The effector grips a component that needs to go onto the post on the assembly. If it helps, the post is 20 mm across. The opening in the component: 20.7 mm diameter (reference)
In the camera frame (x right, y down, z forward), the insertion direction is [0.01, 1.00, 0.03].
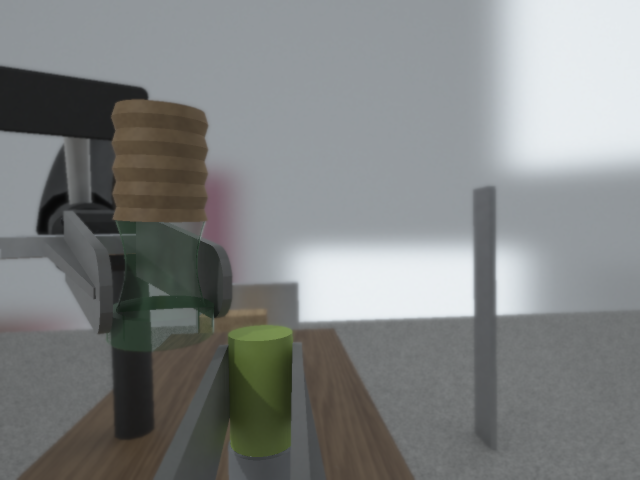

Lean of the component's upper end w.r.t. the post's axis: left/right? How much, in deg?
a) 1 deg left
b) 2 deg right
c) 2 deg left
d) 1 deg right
b
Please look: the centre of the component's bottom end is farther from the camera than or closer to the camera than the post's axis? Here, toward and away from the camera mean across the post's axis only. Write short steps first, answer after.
Bottom at (162, 334), post at (260, 332)
Gap along the axis ≈ 2.3 mm
Pushed straight on, it lands at (162, 342)
Its miss has a component of 2.0 px closer to the camera
Scale that way ≈ 0.82 px/mm
Offset = 2.0 / 0.82 = 2.4 mm
Answer: Closer
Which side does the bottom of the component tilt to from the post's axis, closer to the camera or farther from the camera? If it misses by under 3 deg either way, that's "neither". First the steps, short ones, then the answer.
Bottom at (162, 334)
50 mm back along its center line: (161, 160)
If it were straight, that would be at (158, 161)
The difference has a component of 2.7 px closer to the camera
At about 0.71 px/mm, that's 2.7 / 0.71 = 3.8 mm
Its upper end leans asin(3.8 / 50) = 4° that way, so its bottom points farther from the camera
Answer: Farther
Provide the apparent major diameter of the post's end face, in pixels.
64
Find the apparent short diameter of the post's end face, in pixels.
16
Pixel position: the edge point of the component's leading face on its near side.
(155, 352)
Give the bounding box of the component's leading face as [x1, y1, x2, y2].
[106, 319, 213, 352]
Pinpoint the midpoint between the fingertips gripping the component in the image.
(172, 293)
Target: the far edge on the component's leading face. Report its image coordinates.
(167, 320)
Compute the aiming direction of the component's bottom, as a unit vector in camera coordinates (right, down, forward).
[-0.03, 1.00, 0.09]
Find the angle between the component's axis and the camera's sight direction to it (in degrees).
72
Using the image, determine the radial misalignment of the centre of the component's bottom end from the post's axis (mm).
28.9
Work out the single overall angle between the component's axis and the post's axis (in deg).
5
